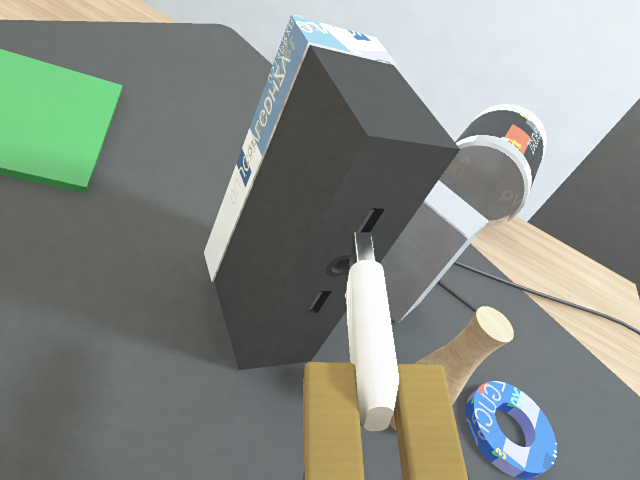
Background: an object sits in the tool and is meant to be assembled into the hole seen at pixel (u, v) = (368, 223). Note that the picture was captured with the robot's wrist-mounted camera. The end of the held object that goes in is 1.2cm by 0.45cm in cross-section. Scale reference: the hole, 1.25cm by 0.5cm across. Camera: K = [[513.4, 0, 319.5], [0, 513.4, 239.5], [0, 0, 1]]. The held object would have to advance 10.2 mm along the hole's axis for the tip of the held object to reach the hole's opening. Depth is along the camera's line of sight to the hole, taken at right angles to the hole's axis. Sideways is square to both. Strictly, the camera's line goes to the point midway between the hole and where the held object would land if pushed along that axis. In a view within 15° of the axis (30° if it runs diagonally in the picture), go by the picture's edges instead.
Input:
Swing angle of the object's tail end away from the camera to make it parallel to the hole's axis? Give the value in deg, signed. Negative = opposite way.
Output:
13
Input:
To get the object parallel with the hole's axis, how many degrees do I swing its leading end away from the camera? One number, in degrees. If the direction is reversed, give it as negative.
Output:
-13
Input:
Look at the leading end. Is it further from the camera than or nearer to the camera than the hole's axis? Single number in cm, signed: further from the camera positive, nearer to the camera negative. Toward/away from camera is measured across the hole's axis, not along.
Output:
-0.64
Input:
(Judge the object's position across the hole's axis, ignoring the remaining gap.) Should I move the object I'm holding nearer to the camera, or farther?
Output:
I should move it farther.
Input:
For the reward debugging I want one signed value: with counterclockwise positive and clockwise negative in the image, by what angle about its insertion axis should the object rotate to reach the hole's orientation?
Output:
-19°
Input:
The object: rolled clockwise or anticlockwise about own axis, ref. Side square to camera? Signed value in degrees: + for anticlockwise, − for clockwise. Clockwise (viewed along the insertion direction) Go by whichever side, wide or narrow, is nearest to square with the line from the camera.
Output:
-11
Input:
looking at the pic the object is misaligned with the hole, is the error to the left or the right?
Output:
to the left
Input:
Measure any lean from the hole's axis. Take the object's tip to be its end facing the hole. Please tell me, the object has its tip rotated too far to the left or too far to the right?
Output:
Too far to the right.
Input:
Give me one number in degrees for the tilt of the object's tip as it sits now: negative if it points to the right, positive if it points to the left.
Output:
-15°
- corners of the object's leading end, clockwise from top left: (354, 231), (371, 232), (365, 263), (349, 262)
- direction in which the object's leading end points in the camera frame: [-0.02, -0.70, 0.71]
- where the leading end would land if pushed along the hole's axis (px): (346, 220)
